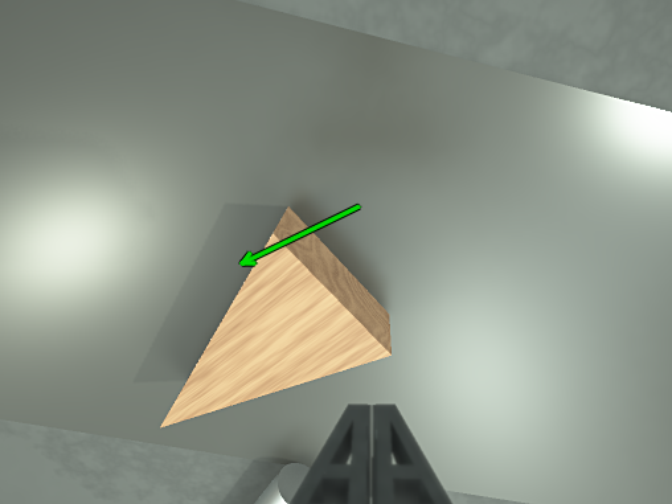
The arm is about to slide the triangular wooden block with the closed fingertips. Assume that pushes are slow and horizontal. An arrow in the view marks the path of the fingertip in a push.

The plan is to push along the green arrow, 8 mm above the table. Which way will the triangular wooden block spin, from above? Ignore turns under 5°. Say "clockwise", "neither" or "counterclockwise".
counterclockwise
